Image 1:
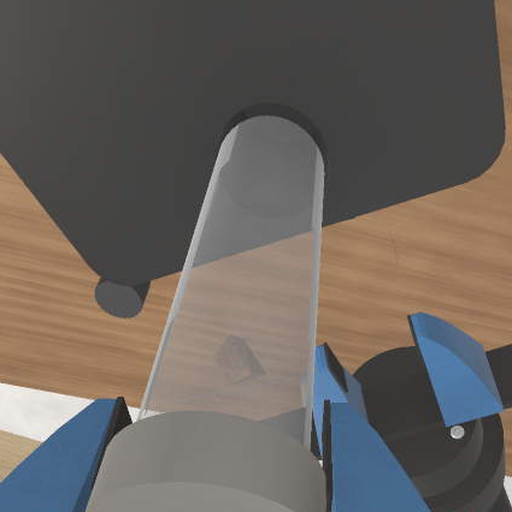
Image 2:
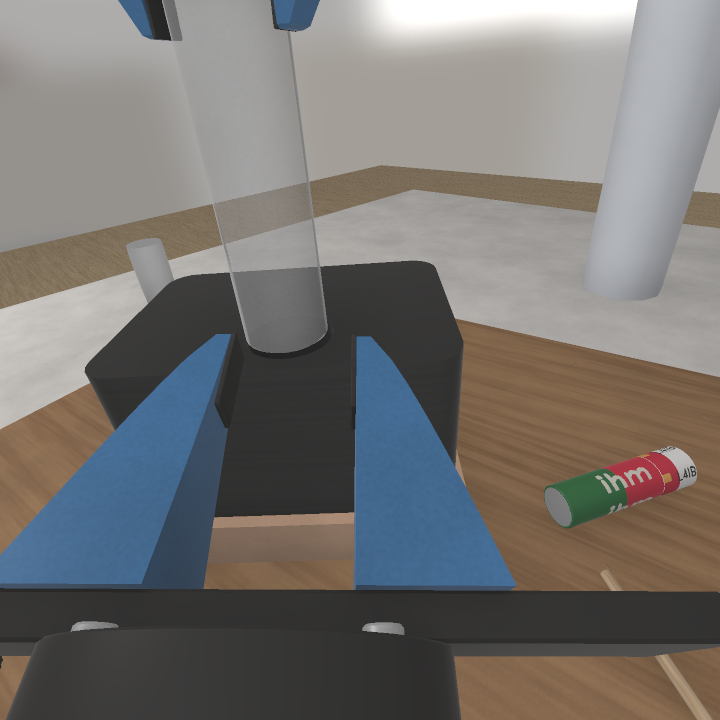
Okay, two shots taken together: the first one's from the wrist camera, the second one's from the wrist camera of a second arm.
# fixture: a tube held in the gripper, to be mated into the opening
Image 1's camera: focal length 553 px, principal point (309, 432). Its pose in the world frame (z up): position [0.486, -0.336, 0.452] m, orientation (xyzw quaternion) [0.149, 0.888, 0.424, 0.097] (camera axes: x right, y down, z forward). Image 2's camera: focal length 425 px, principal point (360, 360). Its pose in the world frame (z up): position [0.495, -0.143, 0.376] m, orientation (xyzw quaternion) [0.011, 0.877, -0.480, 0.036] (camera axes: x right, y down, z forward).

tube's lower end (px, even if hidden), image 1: (271, 170)
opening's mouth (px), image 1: (272, 165)
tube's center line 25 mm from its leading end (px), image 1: (262, 221)
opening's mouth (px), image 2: (290, 335)
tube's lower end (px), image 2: (287, 333)
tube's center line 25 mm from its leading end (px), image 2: (275, 265)
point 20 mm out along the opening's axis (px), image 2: (280, 282)
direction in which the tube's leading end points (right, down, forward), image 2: [0.07, 0.84, 0.54]
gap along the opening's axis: 0.0012 m
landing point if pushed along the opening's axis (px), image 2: (288, 336)
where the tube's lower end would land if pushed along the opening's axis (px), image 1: (271, 168)
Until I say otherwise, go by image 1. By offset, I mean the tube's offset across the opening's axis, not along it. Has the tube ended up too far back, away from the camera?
Yes
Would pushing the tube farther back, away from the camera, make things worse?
Yes
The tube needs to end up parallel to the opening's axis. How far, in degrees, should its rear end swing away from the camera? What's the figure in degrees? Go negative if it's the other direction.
0
